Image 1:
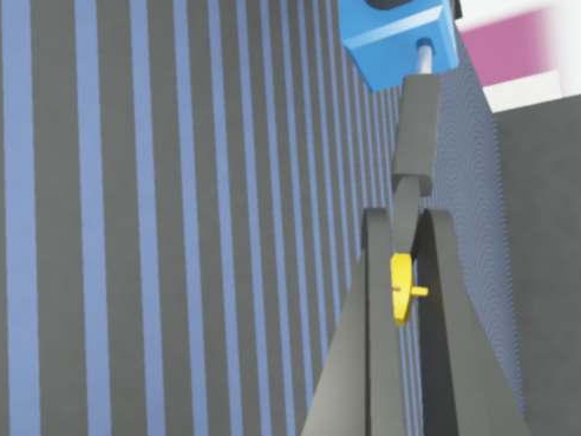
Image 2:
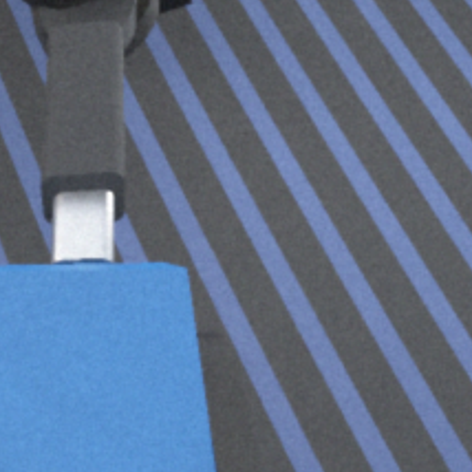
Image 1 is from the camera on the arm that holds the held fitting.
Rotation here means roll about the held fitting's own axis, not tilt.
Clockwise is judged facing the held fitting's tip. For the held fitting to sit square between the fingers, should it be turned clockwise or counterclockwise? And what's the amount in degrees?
13 degrees counterclockwise
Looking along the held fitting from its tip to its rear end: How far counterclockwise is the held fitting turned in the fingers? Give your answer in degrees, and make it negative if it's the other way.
-13
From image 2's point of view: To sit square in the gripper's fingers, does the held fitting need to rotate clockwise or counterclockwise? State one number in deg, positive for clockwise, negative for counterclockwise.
-13
